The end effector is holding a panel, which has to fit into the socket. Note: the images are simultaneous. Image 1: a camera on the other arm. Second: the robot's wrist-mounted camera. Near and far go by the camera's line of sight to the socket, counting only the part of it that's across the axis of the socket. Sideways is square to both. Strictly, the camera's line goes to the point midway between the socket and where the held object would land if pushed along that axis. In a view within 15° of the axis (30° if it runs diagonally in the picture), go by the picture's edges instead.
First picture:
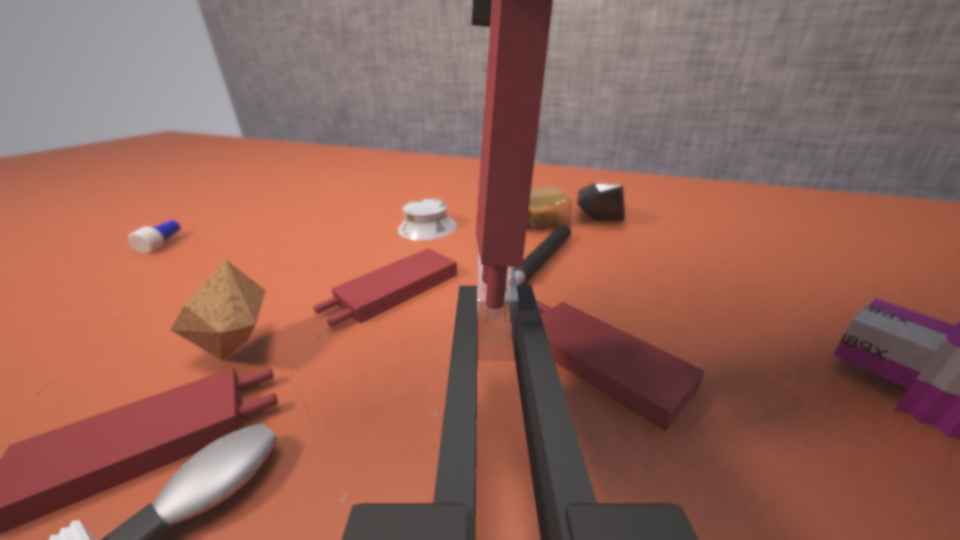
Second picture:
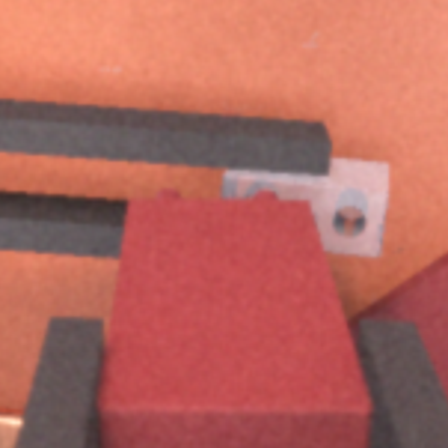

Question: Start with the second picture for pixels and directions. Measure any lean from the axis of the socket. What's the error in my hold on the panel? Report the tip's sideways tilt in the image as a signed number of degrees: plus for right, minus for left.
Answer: -11°

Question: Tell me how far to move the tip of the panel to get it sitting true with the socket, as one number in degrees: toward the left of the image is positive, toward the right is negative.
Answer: -11°

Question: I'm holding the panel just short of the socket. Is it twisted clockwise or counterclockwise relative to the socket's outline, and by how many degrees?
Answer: Counterclockwise, 3 degrees.

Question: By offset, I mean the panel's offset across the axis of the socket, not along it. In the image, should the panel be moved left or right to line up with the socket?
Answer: Right
